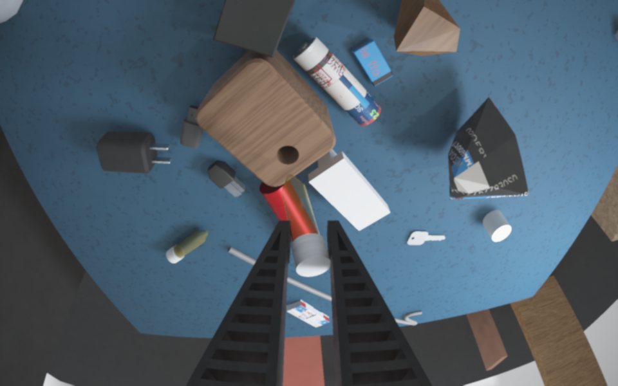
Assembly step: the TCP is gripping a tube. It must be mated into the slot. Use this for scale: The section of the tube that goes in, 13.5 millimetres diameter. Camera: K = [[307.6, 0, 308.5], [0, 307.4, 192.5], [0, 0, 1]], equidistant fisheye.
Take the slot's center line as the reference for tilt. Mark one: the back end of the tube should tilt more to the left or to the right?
left

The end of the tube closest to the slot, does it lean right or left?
It leans left.

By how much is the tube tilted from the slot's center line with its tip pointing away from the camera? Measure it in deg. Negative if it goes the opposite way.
-5

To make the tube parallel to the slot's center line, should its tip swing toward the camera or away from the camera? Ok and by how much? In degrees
Away, 5°

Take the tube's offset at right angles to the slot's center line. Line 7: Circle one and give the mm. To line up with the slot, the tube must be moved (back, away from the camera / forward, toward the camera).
Forward, toward the camera, 3.7 mm

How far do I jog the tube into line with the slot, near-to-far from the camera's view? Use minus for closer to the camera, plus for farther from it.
-3.7 mm

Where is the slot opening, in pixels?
(287, 155)

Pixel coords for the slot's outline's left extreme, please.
(276, 155)

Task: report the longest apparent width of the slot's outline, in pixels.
22 px

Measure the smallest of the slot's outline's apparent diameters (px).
19 px

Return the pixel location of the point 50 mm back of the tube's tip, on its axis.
(307, 244)

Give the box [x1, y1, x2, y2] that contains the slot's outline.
[276, 145, 299, 164]

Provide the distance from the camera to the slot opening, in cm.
19.3 cm

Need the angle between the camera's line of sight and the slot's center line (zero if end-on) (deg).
32°

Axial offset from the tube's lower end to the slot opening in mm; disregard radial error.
17.7 mm

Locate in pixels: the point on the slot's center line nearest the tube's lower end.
(287, 171)

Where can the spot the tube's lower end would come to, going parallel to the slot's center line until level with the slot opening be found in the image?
(289, 160)
